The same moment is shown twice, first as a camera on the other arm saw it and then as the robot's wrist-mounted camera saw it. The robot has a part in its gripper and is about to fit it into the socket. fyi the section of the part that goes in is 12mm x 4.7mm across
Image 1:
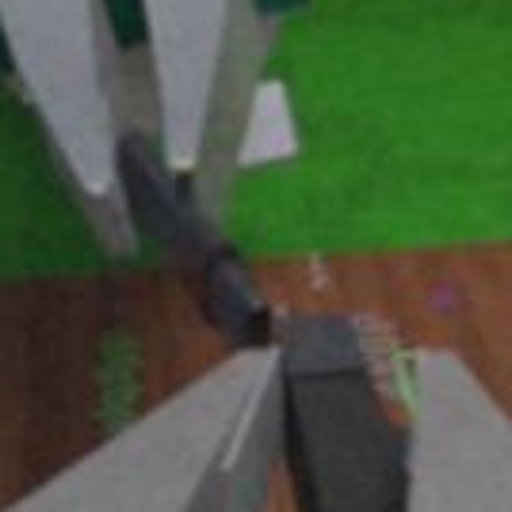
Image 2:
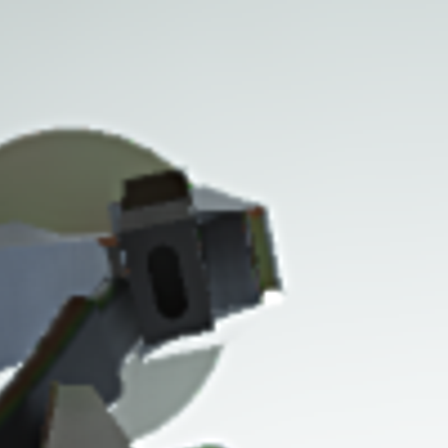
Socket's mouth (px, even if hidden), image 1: (311, 365)
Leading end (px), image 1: (258, 334)
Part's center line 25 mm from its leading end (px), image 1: (201, 258)
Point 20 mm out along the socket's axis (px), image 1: (293, 303)
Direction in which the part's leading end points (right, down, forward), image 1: [0.51, 0.54, -0.67]
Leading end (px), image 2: (123, 309)
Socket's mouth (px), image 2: (167, 282)
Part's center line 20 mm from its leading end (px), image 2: (82, 363)
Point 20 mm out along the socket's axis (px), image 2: (168, 315)
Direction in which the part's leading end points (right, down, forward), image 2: [0.29, -0.44, 0.85]
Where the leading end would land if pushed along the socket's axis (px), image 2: (124, 292)
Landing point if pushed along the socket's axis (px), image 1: (266, 368)

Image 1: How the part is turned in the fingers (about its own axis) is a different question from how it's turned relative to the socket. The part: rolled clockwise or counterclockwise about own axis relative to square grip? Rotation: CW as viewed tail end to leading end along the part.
Counterclockwise

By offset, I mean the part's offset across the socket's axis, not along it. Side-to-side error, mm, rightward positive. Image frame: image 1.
-6.9 mm

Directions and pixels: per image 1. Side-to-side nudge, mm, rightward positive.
6.9 mm

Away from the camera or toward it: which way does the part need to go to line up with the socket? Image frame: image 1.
away

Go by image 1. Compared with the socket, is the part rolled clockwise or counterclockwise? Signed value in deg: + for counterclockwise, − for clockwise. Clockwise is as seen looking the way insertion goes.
4

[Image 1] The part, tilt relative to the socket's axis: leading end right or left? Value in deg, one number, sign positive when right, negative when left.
16

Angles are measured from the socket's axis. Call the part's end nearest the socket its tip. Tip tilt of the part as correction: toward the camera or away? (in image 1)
As correction, the tip should be tilted 8° toward the camera.

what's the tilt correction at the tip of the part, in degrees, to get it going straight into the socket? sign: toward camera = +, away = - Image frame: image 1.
+8°

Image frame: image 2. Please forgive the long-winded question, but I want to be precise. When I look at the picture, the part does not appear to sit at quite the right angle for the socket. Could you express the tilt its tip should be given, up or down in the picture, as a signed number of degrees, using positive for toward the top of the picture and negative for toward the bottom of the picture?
-8°

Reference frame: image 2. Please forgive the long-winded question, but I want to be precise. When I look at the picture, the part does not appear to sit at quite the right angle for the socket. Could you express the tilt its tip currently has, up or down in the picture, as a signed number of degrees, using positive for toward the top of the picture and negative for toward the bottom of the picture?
+8°

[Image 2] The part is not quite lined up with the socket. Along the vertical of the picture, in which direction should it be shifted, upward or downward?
Upward

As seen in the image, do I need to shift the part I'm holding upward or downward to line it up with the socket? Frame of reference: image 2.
upward

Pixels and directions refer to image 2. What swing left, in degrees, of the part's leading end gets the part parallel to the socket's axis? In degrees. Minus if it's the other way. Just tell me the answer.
16

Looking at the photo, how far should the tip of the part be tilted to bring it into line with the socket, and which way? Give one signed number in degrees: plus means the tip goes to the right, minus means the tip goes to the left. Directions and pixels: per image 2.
-16°
